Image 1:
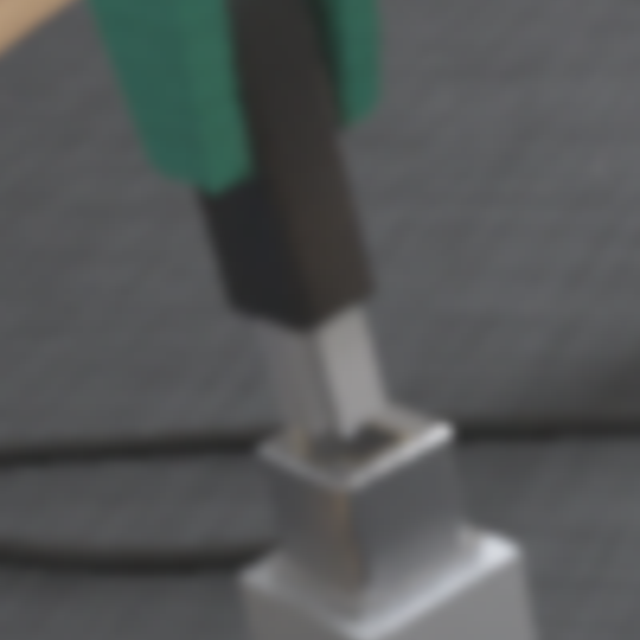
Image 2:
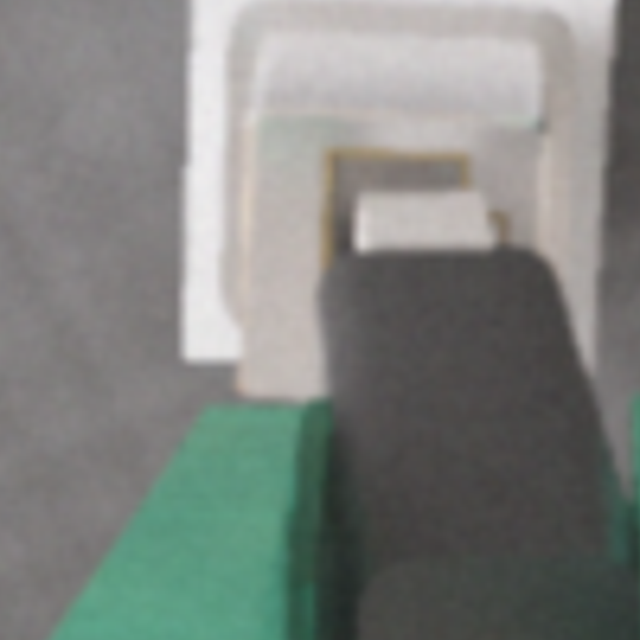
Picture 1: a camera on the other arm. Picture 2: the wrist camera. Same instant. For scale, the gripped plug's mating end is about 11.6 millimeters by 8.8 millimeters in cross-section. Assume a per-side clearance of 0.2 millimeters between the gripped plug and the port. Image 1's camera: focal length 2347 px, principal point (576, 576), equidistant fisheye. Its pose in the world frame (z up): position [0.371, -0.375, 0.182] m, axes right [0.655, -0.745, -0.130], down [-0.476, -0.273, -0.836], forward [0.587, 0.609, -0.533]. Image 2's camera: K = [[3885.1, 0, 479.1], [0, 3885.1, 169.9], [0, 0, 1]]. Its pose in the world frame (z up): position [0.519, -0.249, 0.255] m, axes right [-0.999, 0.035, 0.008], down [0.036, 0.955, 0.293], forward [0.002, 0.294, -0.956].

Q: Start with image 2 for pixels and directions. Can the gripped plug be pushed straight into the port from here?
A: Not yet. Swing the gripped plug's tail end 4° to the left, pivoting on its tip. Twist it 3° clockwise, as seen from its tail end. Move the gripped plug 1.5 mm to the left. Then guide it straight in.
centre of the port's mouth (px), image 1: (351, 437)
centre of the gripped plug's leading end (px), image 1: (333, 410)
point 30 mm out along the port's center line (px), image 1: (305, 207)
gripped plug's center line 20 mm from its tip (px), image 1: (293, 262)
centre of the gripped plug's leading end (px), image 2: (419, 295)
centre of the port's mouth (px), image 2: (392, 262)
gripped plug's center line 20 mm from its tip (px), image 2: (444, 427)
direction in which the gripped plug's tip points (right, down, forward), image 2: [-0.08, -0.29, 0.95]
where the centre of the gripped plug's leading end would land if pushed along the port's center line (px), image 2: (420, 270)
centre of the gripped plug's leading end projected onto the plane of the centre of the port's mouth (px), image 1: (339, 441)

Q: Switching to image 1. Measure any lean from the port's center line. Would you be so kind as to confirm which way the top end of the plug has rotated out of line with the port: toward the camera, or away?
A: Toward

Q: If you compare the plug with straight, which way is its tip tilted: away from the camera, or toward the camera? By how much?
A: Away from the camera, 2 degrees
